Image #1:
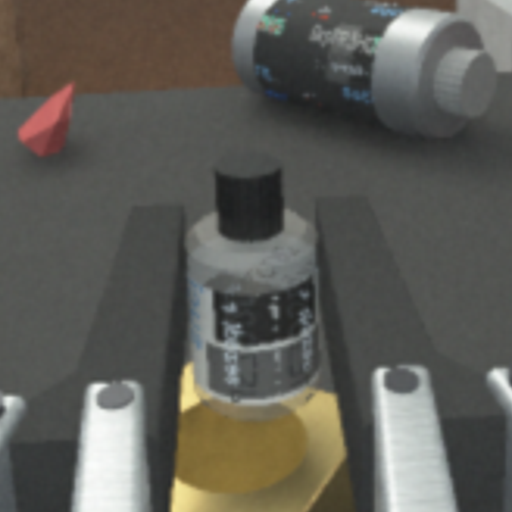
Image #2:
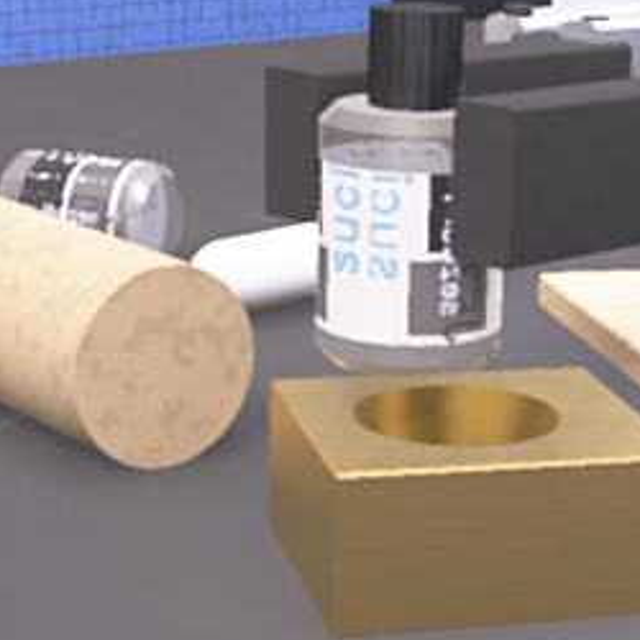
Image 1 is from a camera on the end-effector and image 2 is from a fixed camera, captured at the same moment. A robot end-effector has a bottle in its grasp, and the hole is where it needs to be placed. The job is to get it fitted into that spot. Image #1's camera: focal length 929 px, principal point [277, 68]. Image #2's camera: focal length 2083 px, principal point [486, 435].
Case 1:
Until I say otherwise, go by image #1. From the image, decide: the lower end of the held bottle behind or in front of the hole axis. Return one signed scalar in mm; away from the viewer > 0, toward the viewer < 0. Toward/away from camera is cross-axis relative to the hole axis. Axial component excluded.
4.7
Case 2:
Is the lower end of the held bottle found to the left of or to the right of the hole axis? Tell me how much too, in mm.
Right, 4.8 mm
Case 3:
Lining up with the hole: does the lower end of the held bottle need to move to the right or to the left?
Left
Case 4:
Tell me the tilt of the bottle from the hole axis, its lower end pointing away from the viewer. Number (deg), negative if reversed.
0
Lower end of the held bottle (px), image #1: [257, 387]
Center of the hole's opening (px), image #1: [233, 440]
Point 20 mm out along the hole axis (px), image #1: [228, 344]
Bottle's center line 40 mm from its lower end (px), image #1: [249, 189]
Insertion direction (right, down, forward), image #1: [0.03, 0.96, 0.27]
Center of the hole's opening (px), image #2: [456, 414]
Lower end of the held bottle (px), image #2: [406, 357]
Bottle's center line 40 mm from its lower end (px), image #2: [415, 45]
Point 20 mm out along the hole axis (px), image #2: [462, 264]
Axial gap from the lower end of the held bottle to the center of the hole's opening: 7.5 mm
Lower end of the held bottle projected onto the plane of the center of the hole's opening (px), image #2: [405, 413]
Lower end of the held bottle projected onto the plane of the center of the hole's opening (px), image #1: [258, 422]
